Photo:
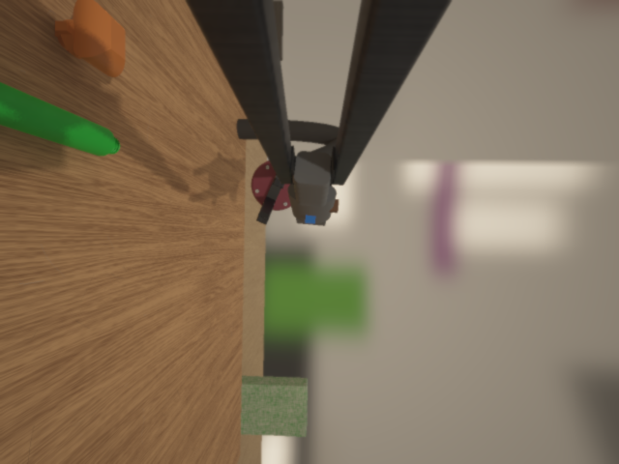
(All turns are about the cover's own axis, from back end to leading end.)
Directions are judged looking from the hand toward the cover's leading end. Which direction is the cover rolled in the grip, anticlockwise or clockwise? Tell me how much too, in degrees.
clockwise, 4°

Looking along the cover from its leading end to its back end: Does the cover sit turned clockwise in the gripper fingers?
no
